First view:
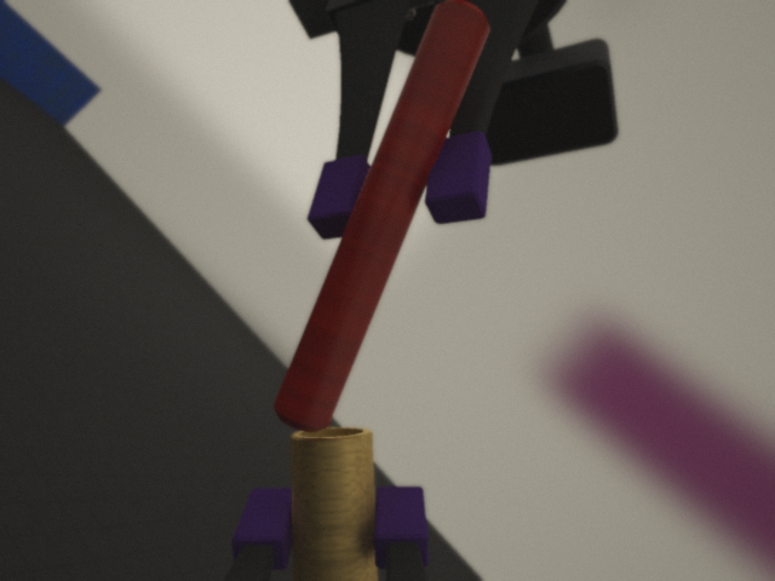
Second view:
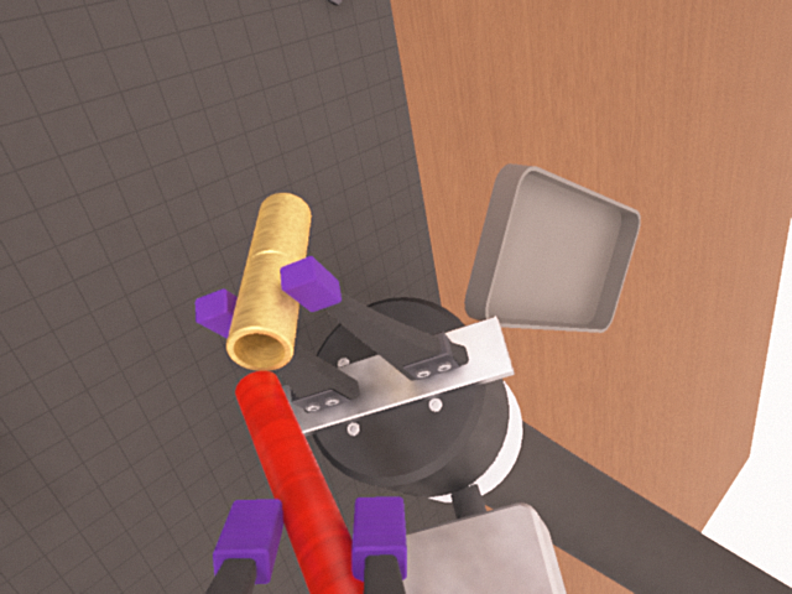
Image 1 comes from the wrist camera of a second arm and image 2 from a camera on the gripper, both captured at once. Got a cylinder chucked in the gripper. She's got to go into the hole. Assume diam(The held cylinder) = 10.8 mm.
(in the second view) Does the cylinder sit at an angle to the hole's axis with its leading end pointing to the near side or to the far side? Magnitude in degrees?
Far side, 11.2°
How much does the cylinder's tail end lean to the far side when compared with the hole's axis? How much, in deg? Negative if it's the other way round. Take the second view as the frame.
-11.2
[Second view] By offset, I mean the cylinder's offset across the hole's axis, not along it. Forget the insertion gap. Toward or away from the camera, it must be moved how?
Toward the camera
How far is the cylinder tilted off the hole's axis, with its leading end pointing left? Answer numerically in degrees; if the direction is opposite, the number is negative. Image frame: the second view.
22.7
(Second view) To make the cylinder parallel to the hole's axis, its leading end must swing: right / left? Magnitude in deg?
Right, 22.7°
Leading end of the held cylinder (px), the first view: (298, 423)
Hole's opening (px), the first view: (331, 432)
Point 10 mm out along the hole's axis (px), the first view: (330, 380)
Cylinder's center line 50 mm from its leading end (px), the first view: (401, 168)
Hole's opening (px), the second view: (259, 350)
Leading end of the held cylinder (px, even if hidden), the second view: (255, 383)
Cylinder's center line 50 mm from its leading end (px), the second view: (329, 559)
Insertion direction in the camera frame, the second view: [-0.03, -0.68, 0.73]
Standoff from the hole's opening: 2.8 mm
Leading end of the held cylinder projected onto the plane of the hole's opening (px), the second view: (257, 374)
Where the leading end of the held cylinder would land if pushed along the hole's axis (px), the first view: (298, 439)
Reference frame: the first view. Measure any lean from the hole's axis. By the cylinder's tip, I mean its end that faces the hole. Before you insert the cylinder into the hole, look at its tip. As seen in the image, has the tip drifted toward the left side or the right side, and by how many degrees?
The left side, 23.2 degrees
